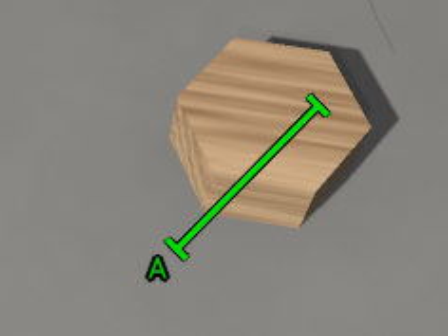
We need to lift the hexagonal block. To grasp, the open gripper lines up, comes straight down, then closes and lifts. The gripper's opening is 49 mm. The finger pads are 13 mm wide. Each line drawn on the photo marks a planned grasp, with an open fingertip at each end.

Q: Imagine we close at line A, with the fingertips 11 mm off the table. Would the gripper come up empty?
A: Yes
